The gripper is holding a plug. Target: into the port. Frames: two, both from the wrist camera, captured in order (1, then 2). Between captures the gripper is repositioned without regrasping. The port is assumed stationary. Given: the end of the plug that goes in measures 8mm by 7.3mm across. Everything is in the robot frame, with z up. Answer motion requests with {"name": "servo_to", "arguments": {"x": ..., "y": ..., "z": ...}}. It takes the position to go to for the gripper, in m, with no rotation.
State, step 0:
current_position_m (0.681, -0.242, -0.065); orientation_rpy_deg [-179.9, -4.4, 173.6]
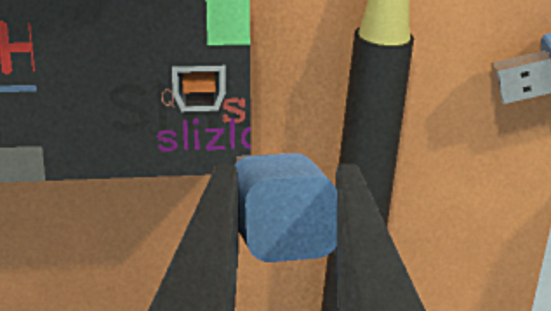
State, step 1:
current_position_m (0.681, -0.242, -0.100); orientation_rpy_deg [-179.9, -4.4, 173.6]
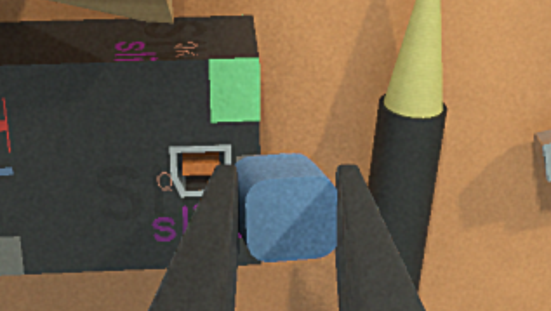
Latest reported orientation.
[-179.9, -4.4, 173.6]
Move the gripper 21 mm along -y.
{"name": "servo_to", "arguments": {"x": 0.681, "y": -0.263, "z": -0.100}}
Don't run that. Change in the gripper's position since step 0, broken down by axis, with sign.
(0.000, 0.000, -0.035)
